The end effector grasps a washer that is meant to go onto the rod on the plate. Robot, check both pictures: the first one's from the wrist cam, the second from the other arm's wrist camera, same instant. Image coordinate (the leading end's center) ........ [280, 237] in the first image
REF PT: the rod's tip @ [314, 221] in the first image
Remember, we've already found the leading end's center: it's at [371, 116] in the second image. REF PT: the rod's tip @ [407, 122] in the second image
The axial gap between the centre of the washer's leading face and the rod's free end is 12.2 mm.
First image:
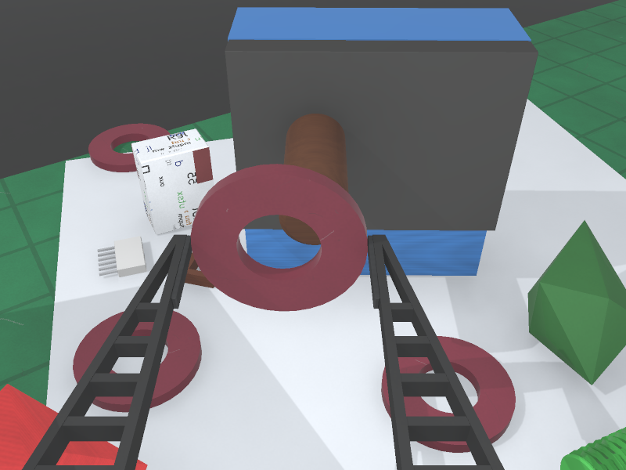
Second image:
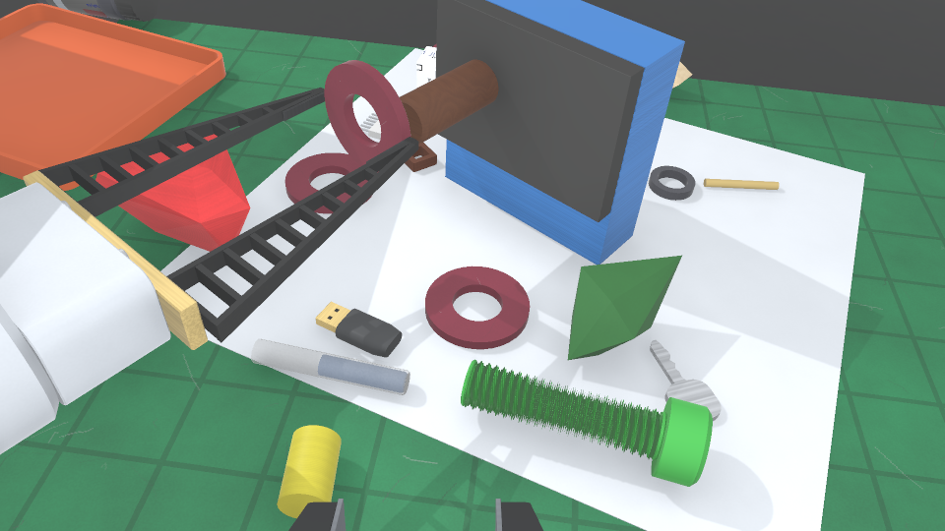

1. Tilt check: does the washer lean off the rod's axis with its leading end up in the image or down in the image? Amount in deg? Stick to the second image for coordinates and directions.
Down, 1 degree
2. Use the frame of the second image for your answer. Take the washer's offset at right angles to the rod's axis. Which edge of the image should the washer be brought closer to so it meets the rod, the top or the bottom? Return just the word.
bottom
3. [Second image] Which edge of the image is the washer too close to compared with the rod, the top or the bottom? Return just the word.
top
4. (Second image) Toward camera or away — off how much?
5 mm away from the camera.
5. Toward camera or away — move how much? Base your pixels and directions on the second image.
5 mm toward the camera.
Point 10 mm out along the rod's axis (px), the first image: [314, 243]
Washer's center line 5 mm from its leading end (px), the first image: [279, 248]
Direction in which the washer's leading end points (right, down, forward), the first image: [0.04, -0.62, 0.78]
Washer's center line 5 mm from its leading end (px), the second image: [362, 120]
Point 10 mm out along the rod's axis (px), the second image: [390, 131]
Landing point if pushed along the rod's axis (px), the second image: [391, 105]
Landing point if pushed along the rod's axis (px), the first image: [282, 211]
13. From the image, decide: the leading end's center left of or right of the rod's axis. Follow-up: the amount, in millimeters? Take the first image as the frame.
Left, 10 mm
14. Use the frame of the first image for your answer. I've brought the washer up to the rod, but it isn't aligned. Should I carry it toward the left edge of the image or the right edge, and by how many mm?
The right edge, 10 mm
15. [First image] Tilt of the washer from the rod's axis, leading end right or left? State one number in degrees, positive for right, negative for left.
1
